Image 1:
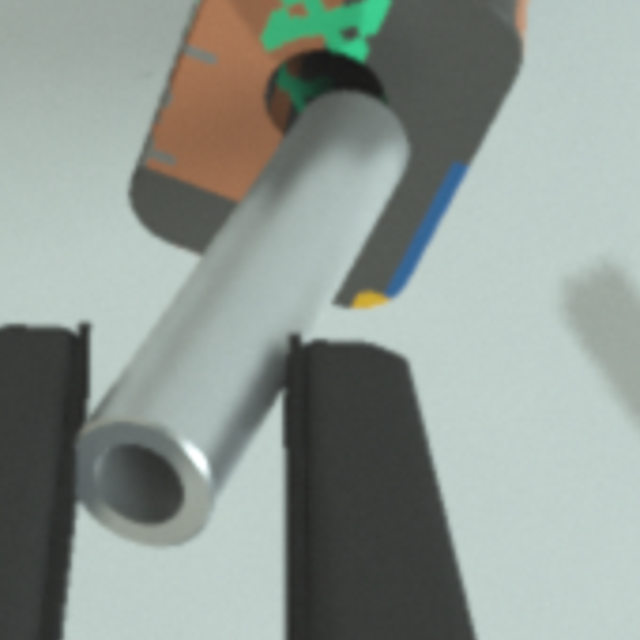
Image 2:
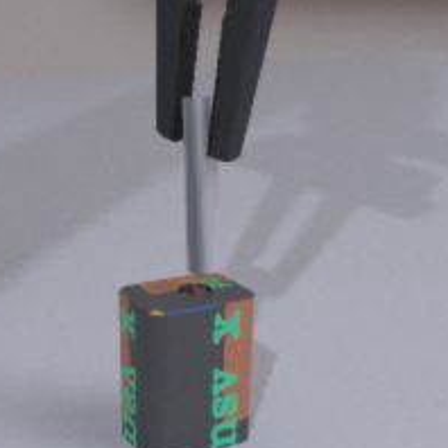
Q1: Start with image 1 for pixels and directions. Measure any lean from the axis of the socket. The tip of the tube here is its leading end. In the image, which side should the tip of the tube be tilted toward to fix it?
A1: Left
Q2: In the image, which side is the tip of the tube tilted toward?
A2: Right
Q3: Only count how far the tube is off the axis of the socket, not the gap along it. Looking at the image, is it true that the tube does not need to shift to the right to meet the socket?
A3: Yes
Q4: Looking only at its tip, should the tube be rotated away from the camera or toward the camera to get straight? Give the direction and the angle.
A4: Toward the camera, 6°
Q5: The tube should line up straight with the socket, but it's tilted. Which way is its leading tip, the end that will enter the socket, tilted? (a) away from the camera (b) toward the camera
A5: a
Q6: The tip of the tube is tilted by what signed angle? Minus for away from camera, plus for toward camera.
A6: -6°
